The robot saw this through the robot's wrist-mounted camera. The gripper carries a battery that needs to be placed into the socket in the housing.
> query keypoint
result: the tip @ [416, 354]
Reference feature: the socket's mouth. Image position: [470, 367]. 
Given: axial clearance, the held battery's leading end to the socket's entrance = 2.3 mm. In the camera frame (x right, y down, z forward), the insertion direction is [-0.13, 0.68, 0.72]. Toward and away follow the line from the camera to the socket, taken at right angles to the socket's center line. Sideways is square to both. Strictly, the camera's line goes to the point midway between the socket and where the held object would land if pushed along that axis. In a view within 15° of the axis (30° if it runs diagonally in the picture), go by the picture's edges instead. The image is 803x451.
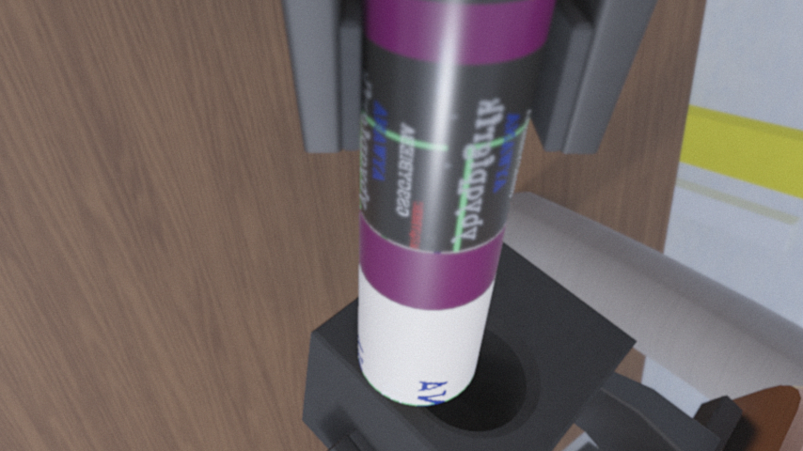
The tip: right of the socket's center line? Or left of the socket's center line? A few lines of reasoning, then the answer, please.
Tip at [416, 354], socket at [470, 367]
Gap along the axis ≈ 2.3 mm
Pushed straight in, it lands at [414, 361]
Its miss has a component of 54.0 px left
Scale that way ≈ 5.59 px/mm
Offset = 54.0 / 5.59 = 9.7 mm
So: left
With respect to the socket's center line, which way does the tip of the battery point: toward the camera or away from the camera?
toward
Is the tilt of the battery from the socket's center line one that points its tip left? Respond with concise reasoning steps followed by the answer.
Tip at [416, 354]
50 mm back along its center line: [443, 109]
If it were straight, that would be at [495, 141]
The difference has a component of 62.3 px left
At about 8.2 px/mm, that's 62.3 / 8.2 = 7.6 mm
Its back end leans asin(7.6 / 50) = 9° that way, so its tip points right
So: no
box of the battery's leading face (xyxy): [359, 310, 475, 406]
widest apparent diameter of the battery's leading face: 117 px
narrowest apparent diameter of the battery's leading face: 95 px
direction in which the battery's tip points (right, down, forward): [-0.01, 0.77, 0.64]
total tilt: 9°
